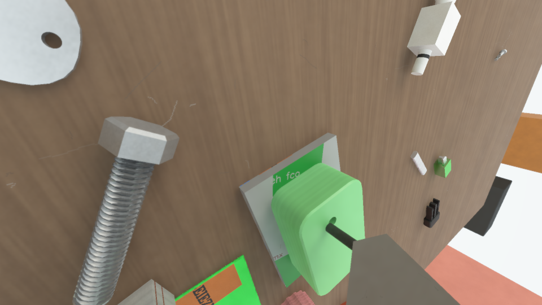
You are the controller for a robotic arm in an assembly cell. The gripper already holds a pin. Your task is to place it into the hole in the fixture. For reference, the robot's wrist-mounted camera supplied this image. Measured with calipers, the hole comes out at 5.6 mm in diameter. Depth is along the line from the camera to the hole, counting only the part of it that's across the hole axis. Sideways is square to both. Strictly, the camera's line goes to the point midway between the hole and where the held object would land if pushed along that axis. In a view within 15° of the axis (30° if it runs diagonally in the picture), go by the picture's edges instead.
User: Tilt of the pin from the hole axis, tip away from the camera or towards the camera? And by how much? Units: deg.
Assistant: 4° away
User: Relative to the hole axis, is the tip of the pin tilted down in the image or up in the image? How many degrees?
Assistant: 3° down
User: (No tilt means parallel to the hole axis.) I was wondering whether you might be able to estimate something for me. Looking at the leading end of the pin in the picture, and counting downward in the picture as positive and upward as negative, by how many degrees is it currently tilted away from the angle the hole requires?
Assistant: +3°
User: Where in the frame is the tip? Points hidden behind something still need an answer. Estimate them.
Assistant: (328, 227)
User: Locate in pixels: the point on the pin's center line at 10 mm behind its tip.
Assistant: (345, 238)
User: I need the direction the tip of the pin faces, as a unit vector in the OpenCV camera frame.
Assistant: [-0.52, -0.23, 0.82]
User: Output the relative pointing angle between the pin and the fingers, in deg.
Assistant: 38
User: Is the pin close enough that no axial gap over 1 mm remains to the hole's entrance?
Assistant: yes
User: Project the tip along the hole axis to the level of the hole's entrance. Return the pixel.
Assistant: (328, 226)
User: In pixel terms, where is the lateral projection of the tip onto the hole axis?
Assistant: (333, 222)
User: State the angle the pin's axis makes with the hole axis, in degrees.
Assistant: 5
